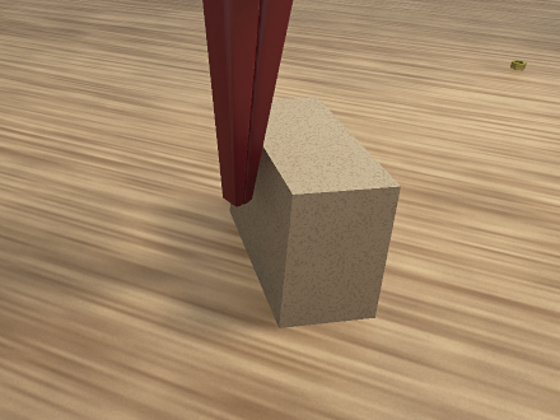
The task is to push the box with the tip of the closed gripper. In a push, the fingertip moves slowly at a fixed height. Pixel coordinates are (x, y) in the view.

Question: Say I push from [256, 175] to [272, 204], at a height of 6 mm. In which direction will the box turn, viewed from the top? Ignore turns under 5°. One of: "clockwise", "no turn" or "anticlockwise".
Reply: no turn
